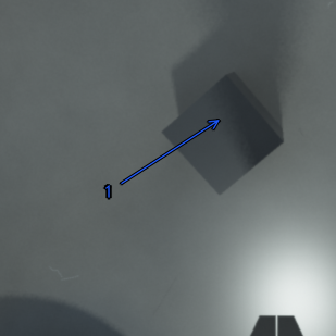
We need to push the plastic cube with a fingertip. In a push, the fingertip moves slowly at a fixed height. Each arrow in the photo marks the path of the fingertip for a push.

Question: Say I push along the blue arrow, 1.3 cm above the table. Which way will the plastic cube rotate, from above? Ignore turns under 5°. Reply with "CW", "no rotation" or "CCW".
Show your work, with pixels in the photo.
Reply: The push goes from (121, 183) to (218, 120).
In the photo, it goes mostly right.
The center of mass is at (227, 130).
The push's line passes above the center of mass.
Pushing right, above the center of mass, turns it clockwise.
Answer: CW
